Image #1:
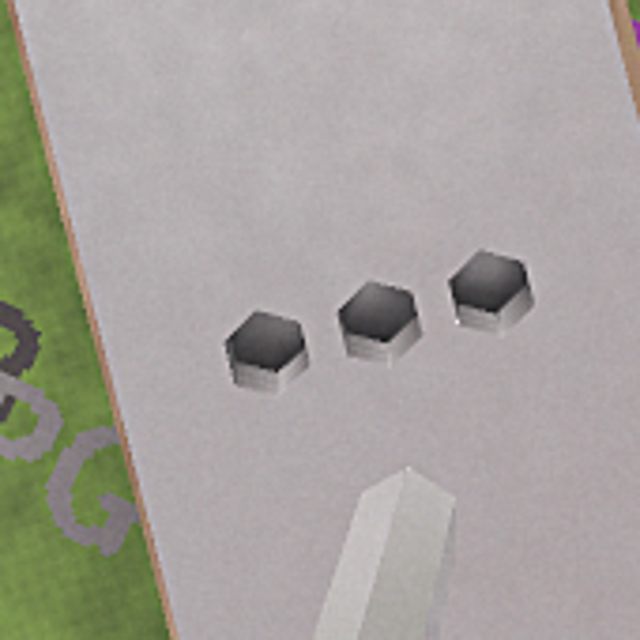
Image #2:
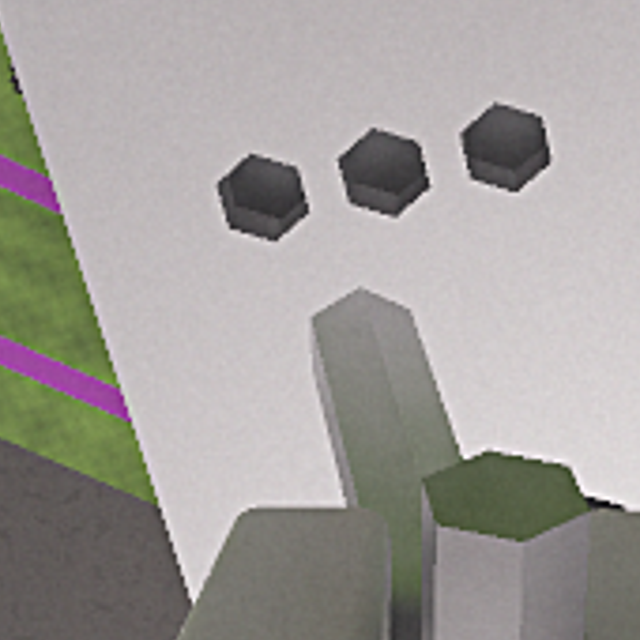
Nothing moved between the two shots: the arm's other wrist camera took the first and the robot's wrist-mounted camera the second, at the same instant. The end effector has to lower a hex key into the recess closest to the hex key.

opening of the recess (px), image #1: (379, 323)
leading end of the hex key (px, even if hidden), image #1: (409, 519)
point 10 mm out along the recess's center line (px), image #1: (386, 368)
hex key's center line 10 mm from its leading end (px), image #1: (393, 580)
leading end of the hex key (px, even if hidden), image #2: (360, 335)
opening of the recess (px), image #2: (384, 173)
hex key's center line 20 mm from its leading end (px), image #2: (404, 485)
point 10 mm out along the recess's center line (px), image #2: (378, 215)
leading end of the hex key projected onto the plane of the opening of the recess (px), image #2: (382, 164)
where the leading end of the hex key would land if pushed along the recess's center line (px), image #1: (381, 332)
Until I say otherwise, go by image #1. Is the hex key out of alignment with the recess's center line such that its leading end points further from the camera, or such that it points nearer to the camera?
further
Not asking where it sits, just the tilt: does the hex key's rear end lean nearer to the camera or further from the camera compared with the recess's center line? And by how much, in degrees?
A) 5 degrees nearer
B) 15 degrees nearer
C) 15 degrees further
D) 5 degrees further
A
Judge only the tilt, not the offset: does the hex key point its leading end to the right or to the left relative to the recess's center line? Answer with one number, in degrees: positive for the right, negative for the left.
+10
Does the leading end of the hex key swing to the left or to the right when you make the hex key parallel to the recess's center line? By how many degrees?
10 degrees left
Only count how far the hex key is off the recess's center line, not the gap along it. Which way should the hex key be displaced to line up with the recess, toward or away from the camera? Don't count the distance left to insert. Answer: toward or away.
toward
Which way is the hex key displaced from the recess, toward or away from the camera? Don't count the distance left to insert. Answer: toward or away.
away
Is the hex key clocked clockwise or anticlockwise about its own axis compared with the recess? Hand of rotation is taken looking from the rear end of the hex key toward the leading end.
clockwise
